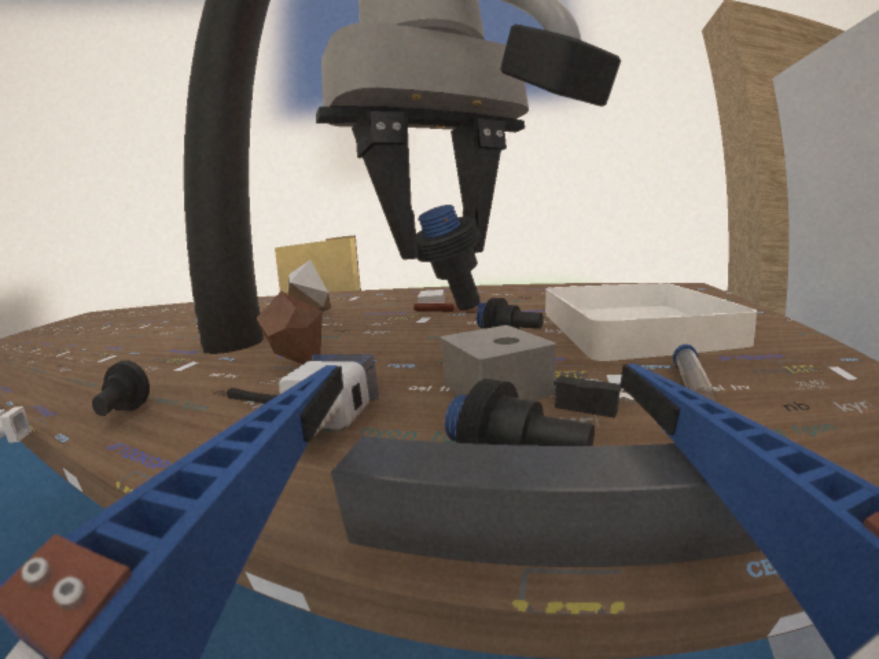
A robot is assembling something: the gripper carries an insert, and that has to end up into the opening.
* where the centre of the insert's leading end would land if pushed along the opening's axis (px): [471, 342]
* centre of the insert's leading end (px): [469, 304]
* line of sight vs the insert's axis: 63°
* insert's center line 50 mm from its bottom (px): [439, 221]
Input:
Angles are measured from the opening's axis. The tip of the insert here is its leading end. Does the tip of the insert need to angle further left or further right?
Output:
Further left
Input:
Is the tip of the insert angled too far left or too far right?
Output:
Too far right
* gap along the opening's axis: 22.1 mm
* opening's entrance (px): [506, 340]
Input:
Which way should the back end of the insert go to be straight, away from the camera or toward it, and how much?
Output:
Away from the camera, 18 degrees.
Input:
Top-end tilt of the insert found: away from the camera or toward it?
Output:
The top end is tilted 18° toward the camera.
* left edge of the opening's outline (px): [493, 341]
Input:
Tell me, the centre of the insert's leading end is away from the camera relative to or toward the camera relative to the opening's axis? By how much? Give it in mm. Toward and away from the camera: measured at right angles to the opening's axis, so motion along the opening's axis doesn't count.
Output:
Can't tell exactly from this view: somewhere between 3.0 mm toward and 10.0 mm away. A closer look or another angle would help.
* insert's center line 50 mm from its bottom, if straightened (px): [463, 214]
